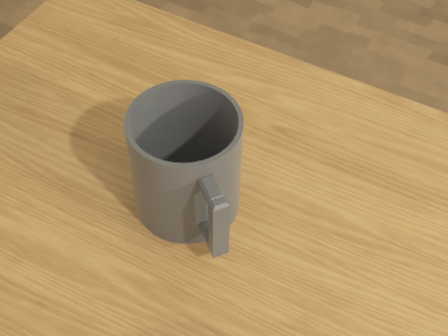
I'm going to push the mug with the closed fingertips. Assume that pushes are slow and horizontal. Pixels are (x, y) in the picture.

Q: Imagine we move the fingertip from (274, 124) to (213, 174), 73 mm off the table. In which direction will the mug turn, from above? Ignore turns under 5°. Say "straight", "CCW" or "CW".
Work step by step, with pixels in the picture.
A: In the picture, it goes mostly left.
The center of mass is at (189, 175). Projected to the push's height, it's at (188, 144).
The push's line passes below the center of mass.
Pushing left, below the center of mass, turns it clockwise.
Answer: CW
